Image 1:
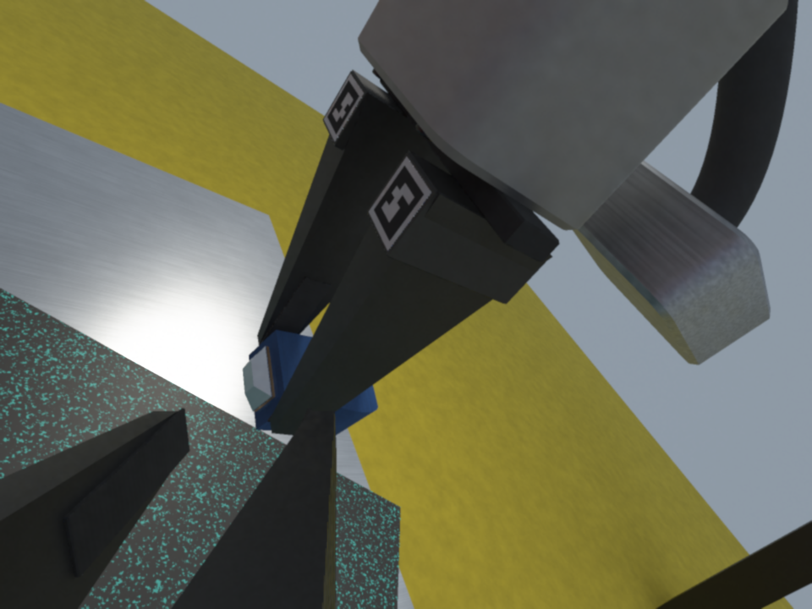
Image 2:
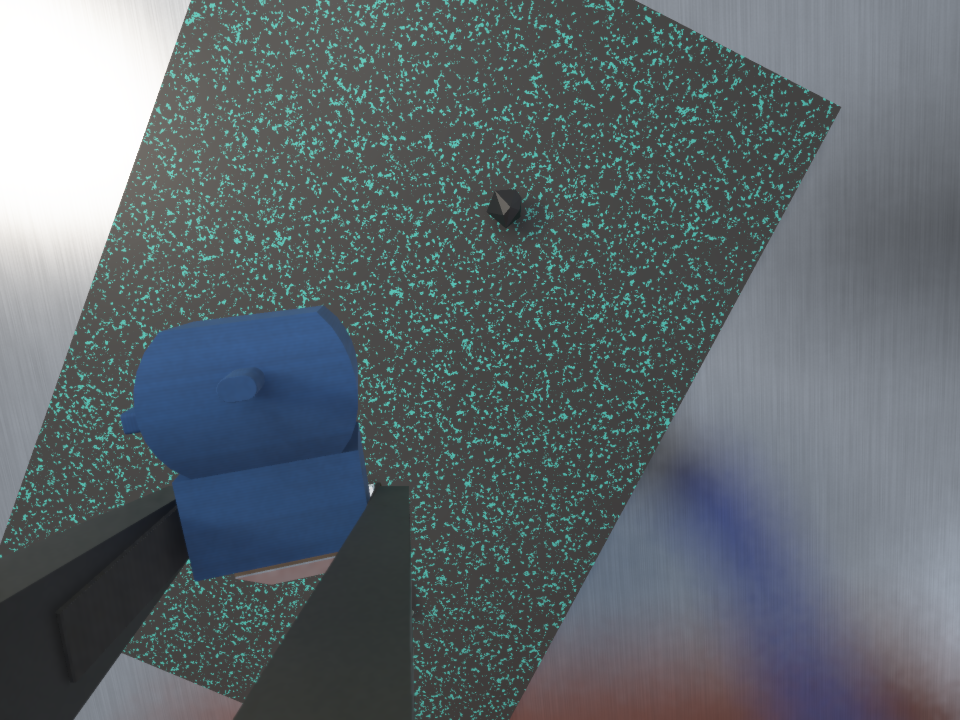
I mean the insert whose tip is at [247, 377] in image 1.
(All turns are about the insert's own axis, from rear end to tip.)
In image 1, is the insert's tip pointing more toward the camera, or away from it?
Toward
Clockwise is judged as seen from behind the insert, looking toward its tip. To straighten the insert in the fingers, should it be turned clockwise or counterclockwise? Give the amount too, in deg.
Clockwise, 13 degrees
